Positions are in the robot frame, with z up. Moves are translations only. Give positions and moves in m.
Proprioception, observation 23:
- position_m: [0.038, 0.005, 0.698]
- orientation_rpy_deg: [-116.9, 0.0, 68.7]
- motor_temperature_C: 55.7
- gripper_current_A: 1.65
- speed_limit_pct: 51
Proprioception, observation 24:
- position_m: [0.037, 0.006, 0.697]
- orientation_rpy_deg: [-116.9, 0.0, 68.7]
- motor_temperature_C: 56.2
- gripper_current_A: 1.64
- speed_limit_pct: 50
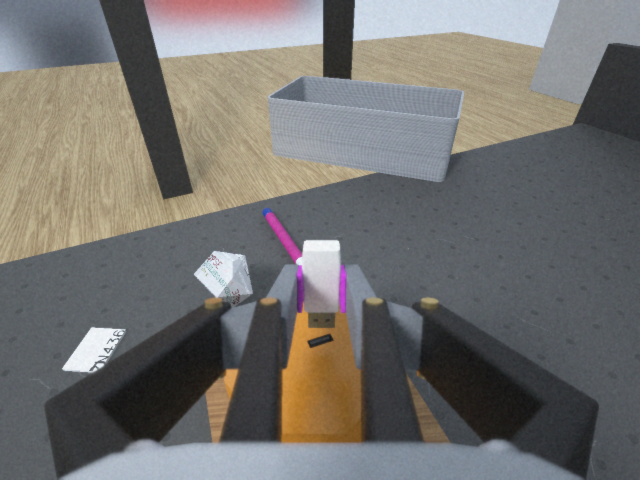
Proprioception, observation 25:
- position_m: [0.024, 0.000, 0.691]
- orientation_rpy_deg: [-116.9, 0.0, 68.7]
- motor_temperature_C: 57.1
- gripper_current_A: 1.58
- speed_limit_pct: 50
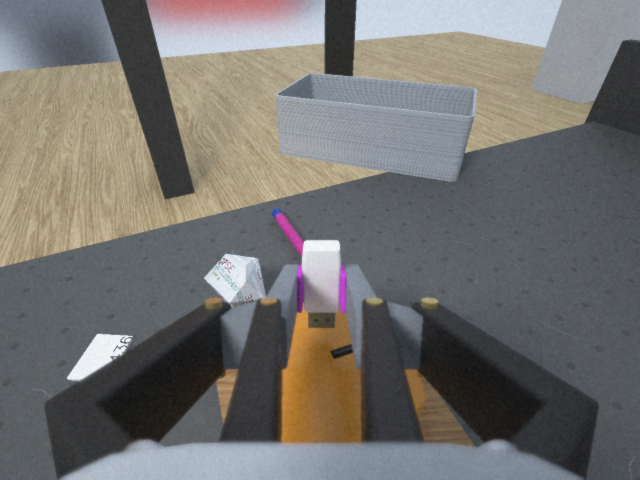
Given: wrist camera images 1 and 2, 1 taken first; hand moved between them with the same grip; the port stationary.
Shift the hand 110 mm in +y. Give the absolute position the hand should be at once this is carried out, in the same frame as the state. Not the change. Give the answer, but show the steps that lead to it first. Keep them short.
Now at [0.024, 0.000, 0.691]
Move by [0.000, 0.110, 0.000]
x: 0.024 + 0.000 = 0.024
y: 0.000 + 0.110 = 0.110
z: 0.691 + 0.000 = 0.691
=> [0.024, 0.110, 0.691]

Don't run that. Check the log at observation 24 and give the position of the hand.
[0.037, 0.006, 0.697]
